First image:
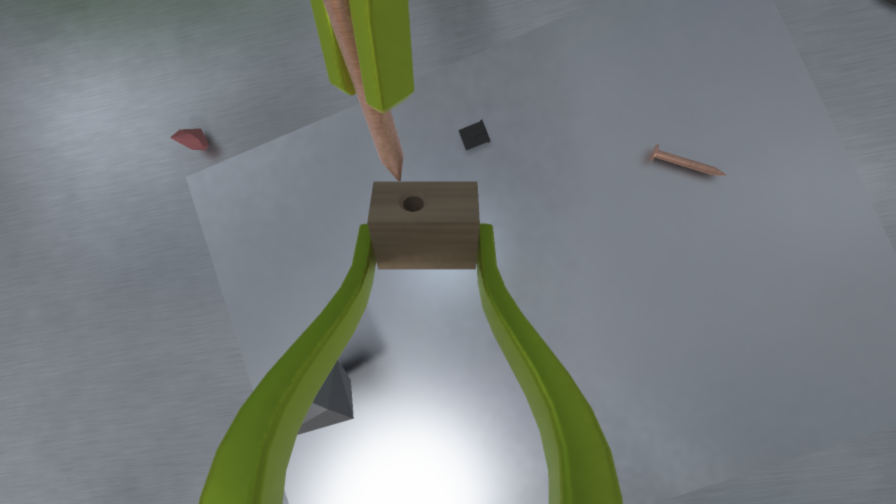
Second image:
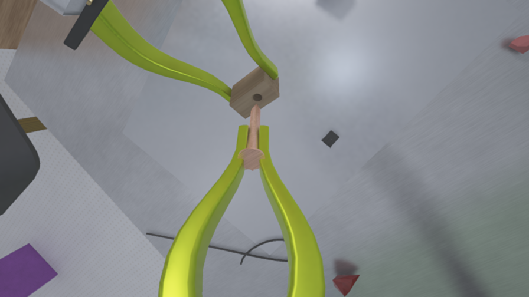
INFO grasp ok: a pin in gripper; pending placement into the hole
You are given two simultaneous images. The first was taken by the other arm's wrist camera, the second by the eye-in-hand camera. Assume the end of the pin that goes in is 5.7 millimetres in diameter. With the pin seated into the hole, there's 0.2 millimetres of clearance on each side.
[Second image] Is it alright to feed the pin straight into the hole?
No. Swing the pin's rear end 10° farther from the camera, pivoting on its tip. Shift the pin 4 mm farther from the camera. Then push it straight in.
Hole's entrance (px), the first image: (413, 201)
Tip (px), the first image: (399, 179)
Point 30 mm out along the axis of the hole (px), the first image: (404, 107)
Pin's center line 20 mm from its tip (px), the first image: (380, 120)
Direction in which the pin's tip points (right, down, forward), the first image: [0.11, 0.49, 0.87]
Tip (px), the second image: (256, 104)
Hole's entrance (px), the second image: (257, 98)
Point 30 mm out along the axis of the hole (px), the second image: (255, 131)
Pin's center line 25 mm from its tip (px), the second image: (254, 127)
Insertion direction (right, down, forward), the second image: [0.02, -0.75, 0.66]
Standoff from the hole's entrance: 11 mm
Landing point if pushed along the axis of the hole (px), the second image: (257, 93)
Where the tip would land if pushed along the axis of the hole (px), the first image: (402, 209)
